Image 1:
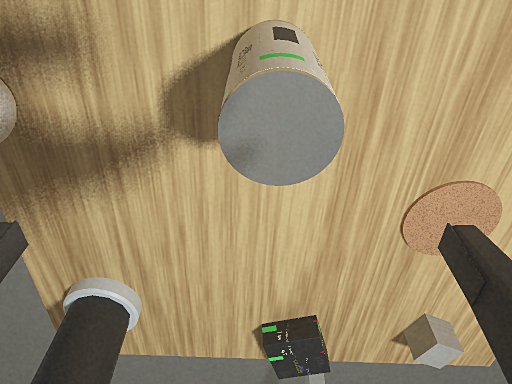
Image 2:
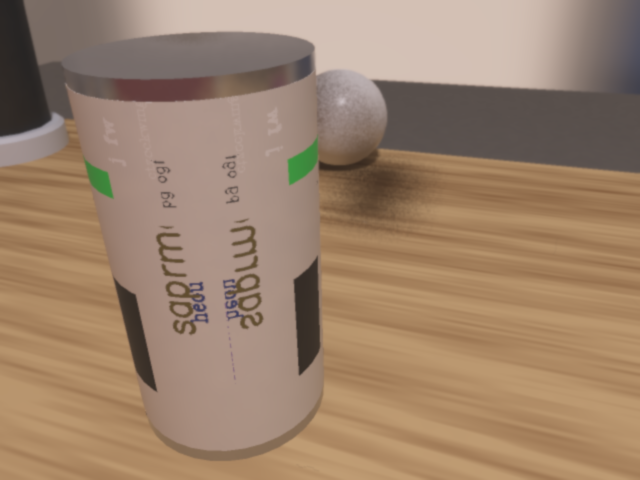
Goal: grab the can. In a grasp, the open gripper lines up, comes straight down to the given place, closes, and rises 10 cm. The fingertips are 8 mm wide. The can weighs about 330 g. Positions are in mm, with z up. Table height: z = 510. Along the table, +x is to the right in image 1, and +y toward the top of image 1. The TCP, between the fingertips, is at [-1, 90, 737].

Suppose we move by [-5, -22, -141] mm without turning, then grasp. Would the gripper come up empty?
Yes.

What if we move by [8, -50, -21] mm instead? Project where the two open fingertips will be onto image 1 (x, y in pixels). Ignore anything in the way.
[123, 294] and [402, 296]

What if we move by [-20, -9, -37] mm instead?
[30, 180] and [332, 182]
